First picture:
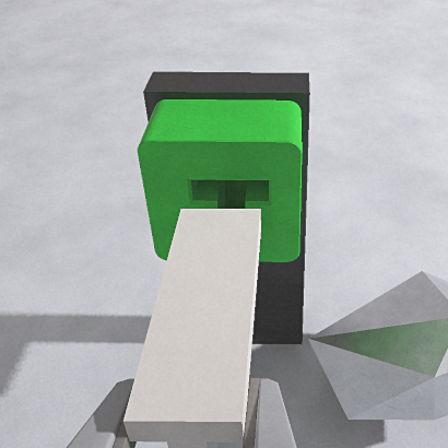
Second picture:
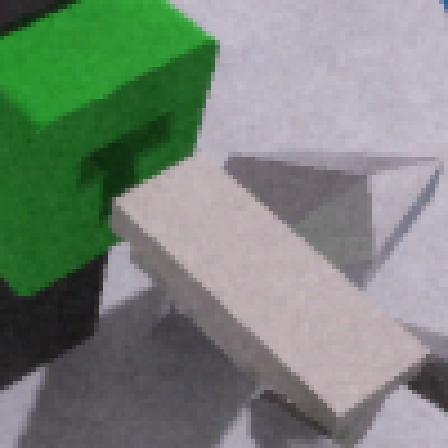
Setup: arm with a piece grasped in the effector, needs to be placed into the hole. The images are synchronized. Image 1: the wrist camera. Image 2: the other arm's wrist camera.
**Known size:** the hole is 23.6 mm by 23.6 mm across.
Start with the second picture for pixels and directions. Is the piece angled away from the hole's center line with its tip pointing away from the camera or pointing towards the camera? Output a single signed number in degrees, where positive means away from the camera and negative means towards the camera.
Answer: 0
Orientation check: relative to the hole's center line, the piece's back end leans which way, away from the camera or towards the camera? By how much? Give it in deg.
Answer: 0 degrees
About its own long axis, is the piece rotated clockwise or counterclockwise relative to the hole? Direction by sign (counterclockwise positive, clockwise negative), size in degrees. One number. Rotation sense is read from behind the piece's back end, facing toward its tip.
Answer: 1
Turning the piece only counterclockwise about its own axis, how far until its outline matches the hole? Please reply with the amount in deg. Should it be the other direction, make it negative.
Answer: -1
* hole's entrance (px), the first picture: (231, 211)
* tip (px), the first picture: (223, 237)
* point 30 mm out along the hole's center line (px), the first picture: (220, 287)
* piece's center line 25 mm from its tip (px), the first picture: (212, 307)
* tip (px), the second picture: (150, 214)
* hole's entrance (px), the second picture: (122, 178)
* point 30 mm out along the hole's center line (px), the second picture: (219, 269)
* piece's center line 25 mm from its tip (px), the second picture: (233, 293)
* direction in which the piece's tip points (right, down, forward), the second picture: [-0.59, -0.68, 0.43]
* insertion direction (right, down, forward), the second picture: [-0.60, -0.68, 0.42]
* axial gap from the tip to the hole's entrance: 10.7 mm
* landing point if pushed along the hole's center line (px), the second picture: (116, 183)
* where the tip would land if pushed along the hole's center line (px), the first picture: (227, 212)
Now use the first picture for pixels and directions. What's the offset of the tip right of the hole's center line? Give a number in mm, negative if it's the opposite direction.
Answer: -1.2
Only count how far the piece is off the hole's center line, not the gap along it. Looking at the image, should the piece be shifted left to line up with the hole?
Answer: No
